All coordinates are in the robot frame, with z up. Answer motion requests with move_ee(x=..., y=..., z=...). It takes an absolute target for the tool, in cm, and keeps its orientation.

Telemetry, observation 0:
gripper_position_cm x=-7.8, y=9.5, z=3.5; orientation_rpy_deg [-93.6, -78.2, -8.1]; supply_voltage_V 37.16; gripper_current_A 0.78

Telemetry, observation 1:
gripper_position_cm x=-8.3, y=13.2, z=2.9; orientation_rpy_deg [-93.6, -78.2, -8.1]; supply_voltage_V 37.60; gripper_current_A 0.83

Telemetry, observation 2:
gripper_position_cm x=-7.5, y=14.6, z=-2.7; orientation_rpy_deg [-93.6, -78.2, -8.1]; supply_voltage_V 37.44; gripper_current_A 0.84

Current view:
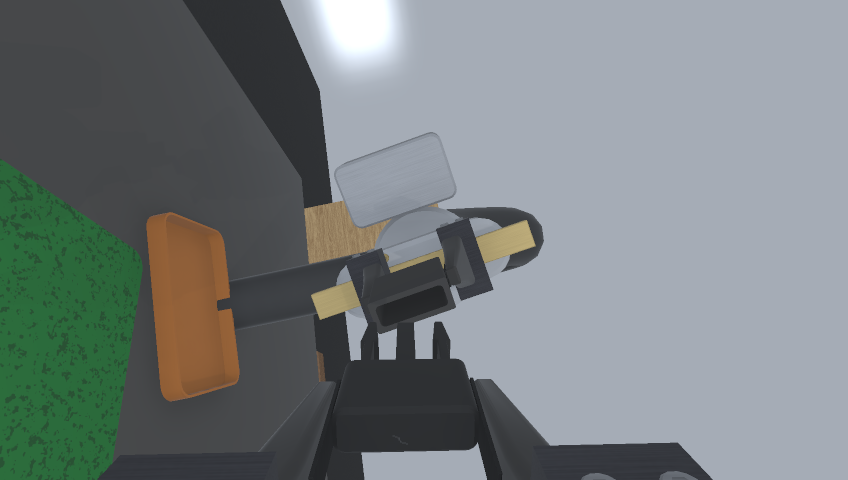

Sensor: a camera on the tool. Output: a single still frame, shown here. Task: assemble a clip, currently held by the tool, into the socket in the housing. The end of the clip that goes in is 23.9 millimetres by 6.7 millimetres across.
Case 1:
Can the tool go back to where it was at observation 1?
move_ee(x=-8.3, y=13.2, z=2.9)
